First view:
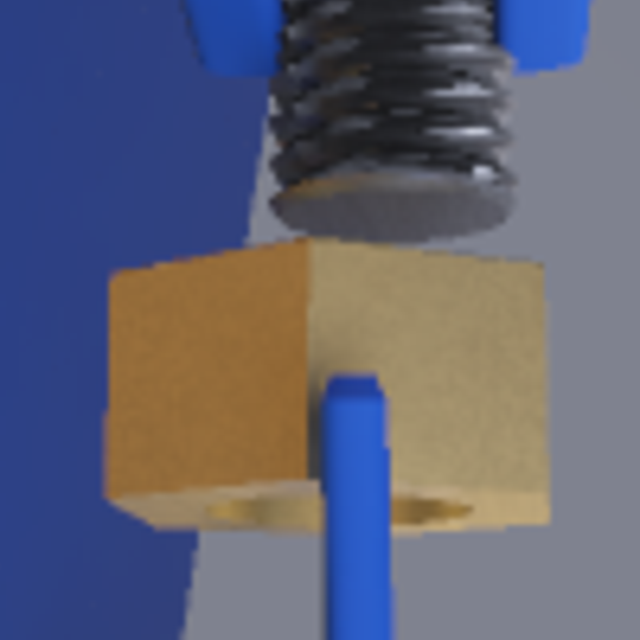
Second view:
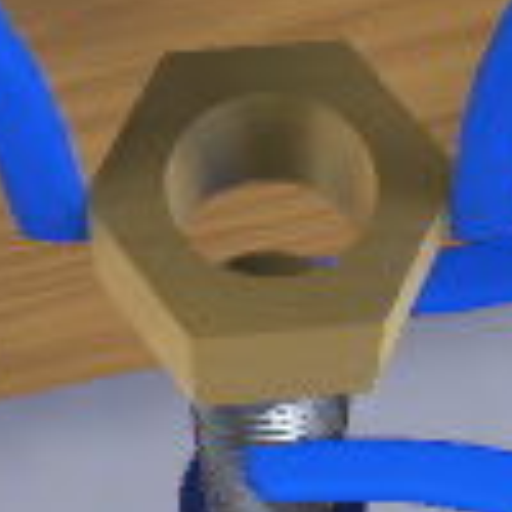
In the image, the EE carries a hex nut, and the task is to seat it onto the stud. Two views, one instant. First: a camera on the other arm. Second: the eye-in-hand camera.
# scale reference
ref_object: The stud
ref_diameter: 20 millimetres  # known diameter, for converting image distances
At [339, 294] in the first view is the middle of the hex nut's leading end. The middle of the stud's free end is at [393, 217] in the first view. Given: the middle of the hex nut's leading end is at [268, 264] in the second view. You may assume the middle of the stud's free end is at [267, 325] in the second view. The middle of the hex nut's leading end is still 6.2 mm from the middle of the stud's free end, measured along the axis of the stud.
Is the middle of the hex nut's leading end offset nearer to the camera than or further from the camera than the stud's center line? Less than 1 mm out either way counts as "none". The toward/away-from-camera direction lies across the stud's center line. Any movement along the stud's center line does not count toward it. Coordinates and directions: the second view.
further
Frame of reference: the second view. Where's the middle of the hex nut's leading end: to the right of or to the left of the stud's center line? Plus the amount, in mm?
right, 0.4 mm
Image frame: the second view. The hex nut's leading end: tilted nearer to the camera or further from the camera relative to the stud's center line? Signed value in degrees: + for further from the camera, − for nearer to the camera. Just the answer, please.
-1
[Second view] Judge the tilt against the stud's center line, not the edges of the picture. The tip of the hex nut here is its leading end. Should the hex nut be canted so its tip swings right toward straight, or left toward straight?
Right
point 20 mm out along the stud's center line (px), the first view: [397, 470]
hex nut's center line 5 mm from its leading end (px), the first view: [339, 357]
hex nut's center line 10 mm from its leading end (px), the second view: [269, 218]
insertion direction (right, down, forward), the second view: [0.02, 0.34, 0.94]
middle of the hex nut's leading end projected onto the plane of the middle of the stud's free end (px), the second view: [269, 290]
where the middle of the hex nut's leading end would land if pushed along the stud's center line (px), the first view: [338, 217]
